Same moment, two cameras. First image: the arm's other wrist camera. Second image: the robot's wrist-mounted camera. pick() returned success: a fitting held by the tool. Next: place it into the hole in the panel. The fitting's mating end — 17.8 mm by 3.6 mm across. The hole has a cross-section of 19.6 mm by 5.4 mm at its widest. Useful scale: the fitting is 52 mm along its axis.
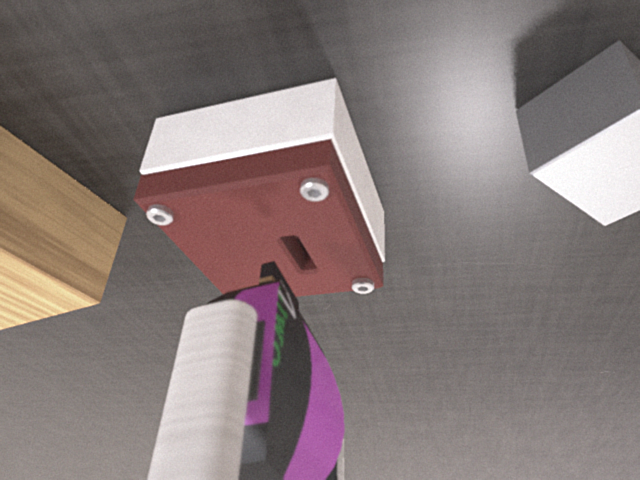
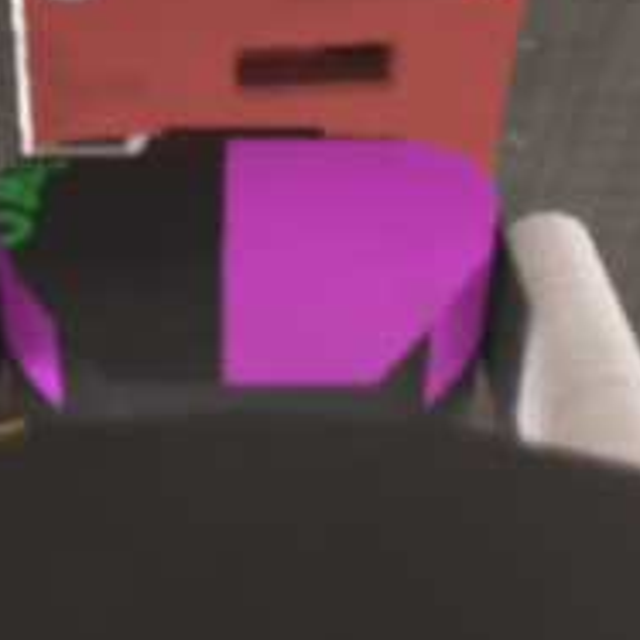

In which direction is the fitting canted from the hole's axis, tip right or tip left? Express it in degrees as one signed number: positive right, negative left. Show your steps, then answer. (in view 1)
Tip at (280, 282)
30 mm back along its center line: (272, 384)
If it were straight, that would be at (268, 395)
The difference has a component of 3.1 px right
At about 4.38 px/mm, that's 3.1 / 4.38 = 0.7 mm
Its tail end leans asin(0.7 / 30) = 1° that way, so its tip points left
Answer: -1
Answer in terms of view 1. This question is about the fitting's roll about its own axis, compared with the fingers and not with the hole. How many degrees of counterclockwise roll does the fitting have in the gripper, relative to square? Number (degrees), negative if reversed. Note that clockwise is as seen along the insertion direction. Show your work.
Across its tip, its midline runs from (275, 284) to (286, 281)
Square in the fingers, that would run from (275, 284) to (286, 281)
So it's rolled about 0°
Answer: 0
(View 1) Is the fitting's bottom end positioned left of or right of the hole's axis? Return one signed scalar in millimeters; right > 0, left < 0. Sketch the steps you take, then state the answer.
Tip at (280, 282), hole at (299, 256)
Gap along the axis ≈ 15.8 mm
Pushed straight in, it lands at (286, 233)
Its miss has a component of 14.9 px left
Scale that way ≈ 3.45 px/mm
Offset = 14.9 / 3.45 = 4.3 mm
Answer: -4.3
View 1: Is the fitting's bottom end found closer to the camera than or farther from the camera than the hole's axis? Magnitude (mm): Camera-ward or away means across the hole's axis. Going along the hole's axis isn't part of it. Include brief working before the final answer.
View 1: tip at (280, 282), hole at (299, 256)
View 2: tip at (242, 139), hole at (317, 69)
Let g be the gap along the axis, d the offset away from view 1's camera, and s the offset to the right in view 1
s ≈ -4.3 mm
In view 1 it looks 7.5 mm out along the axis: 0.85 g + 0.53 d + 0.01 s = 7.5
In view 2 it looks -10.6 mm across the axis (right is positive): 0.66 d + 0.75 s = -10.6
Solving: g = 15.8 mm, d = -11.2 mm
Answer: closer, 11.2 mm
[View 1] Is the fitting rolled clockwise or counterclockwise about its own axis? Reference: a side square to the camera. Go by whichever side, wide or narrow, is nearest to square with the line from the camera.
counterclockwise
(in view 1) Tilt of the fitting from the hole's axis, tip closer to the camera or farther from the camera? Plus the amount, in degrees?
farther, 12°
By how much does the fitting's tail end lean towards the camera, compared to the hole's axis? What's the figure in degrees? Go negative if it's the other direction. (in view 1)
12
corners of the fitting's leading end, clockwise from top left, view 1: (262, 263), (274, 260), (298, 300), (286, 303)
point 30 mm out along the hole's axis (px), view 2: (379, 208)
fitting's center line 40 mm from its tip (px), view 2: (242, 344)
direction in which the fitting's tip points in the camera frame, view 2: [0.00, -0.54, 0.84]
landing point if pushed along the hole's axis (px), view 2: (220, 70)
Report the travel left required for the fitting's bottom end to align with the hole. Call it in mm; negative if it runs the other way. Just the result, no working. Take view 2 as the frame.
-11.0
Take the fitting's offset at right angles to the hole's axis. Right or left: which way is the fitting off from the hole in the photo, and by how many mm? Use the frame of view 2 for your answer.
Left, 11.0 mm
